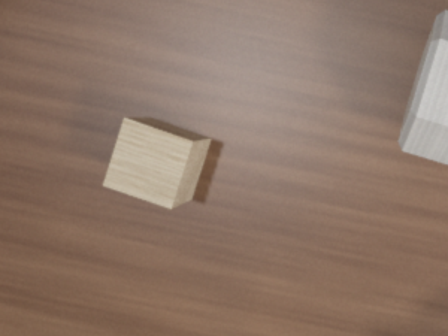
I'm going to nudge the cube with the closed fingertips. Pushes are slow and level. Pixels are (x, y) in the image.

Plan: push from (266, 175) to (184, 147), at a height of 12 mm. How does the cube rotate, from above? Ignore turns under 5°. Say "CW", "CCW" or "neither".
CCW

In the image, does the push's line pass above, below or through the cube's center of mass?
Above it

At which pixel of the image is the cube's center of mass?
(159, 160)
